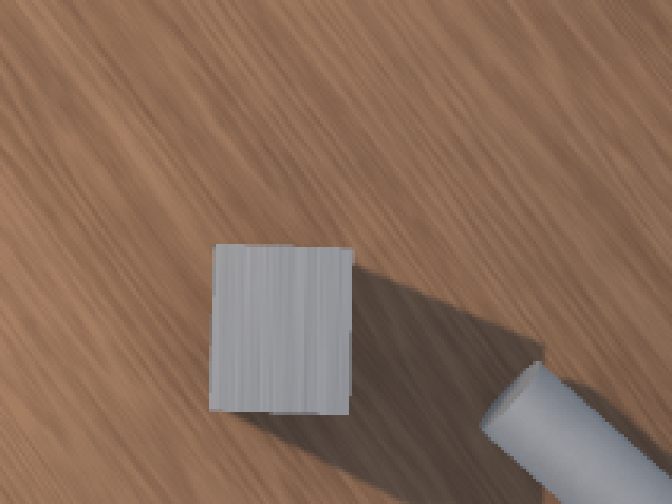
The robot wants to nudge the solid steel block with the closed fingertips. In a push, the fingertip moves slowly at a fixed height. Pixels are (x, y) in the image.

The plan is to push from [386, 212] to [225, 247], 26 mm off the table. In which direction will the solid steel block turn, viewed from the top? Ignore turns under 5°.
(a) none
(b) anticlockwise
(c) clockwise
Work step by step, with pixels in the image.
In the image, it goes mostly left.
The center of mass is at [277, 329].
The push's line passes above the center of mass.
Pushing left, above the center of mass, turns it counterclockwise.
Answer: b
